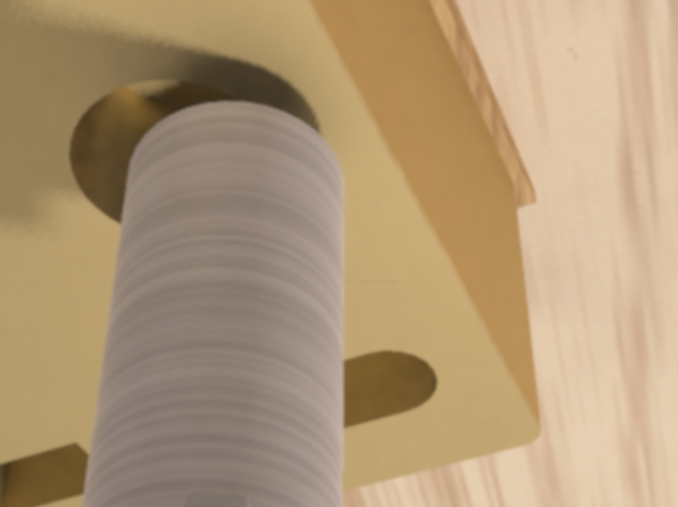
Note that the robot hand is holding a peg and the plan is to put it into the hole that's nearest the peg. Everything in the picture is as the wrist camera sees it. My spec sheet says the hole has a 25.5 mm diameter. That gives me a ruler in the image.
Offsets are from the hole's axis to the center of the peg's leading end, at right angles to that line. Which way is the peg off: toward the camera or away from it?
Toward the camera, 4 mm.
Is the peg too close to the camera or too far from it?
Too close
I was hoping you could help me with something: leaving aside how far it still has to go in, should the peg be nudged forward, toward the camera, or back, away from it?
back
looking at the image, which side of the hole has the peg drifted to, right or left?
right
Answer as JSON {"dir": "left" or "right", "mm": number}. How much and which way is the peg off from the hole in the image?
{"dir": "right", "mm": 8}
